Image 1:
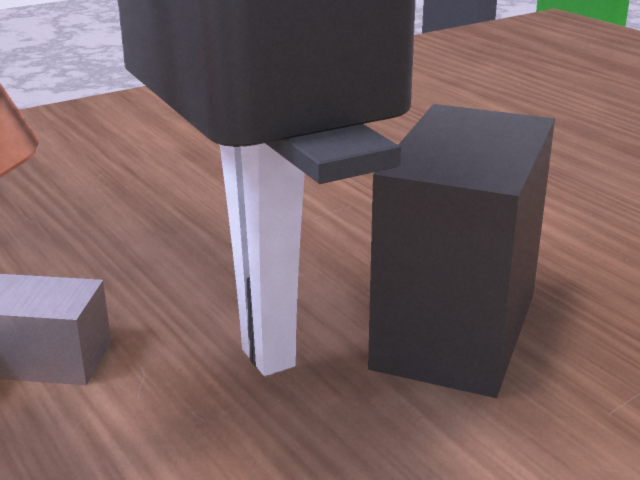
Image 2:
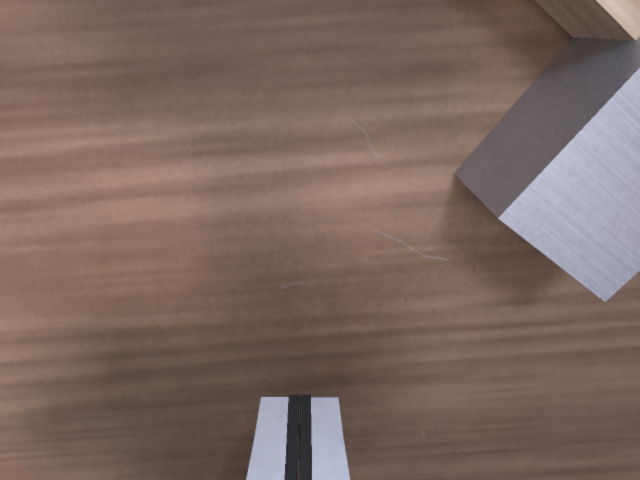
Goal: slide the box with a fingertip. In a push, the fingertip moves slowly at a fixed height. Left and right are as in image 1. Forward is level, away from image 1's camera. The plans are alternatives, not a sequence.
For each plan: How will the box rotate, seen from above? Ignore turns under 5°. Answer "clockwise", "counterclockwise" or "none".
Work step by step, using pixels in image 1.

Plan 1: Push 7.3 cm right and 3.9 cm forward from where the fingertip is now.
Center of mass: (463, 242)
Path: (268, 360) to (466, 300)
Looking along the push, its line passes 0.1 cm left of the center of mass.
The fingertip meets that side 50° from head-on, so it slides along it, and the force ends up right of the center of mass.
That turns it counterclockwise.
Answer: counterclockwise

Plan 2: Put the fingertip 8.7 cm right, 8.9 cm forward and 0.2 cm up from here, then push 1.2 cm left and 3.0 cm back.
Center of mass: (463, 242)
Path: (481, 236) to (464, 271)
Looking along the push, its line passes 0.3 cm right of the center of mass.
That leaves almost no lever to turn it.
Answer: none
